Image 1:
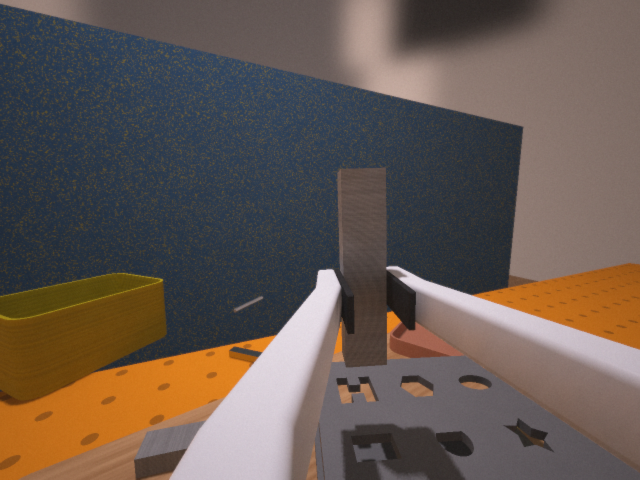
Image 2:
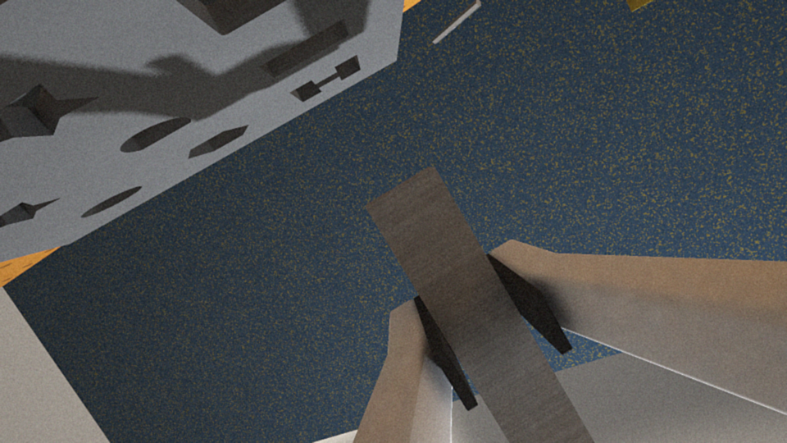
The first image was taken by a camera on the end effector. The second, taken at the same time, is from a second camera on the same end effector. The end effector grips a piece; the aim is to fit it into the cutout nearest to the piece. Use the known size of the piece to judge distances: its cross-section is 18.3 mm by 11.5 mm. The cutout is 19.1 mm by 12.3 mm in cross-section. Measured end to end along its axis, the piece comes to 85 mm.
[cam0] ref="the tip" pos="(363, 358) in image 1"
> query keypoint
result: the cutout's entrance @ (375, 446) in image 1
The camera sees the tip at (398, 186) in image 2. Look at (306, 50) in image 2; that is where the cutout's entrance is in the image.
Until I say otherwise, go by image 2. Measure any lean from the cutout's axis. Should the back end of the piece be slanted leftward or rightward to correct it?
It should be slanted leftward.
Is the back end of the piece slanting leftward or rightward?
It slants rightward.
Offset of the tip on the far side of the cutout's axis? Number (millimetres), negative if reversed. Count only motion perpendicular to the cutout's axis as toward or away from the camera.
10.5
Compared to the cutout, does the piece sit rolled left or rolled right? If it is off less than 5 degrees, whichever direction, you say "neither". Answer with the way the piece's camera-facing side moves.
neither
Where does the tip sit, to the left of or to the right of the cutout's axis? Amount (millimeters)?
right, 3.5 mm
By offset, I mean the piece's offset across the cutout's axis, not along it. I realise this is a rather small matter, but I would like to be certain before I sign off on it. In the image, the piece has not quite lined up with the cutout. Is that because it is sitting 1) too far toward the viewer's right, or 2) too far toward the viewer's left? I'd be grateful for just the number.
1
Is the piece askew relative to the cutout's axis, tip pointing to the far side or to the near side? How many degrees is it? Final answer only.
0 degrees
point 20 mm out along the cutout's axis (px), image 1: (376, 405)
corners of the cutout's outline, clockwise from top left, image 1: (350, 436), (391, 432), (402, 458), (357, 462)
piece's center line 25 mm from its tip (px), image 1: (362, 306)
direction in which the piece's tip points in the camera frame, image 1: [0.04, 0.99, 0.12]
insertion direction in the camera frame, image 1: [0.00, 0.99, 0.12]
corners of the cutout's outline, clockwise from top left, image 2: (258, 66), (344, 18), (348, 35), (273, 77)
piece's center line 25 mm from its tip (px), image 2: (450, 273)
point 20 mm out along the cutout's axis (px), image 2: (353, 135)
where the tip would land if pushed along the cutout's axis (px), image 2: (326, 53)
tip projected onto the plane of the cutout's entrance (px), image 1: (361, 427)
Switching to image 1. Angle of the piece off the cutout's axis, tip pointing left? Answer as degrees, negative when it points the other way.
-2
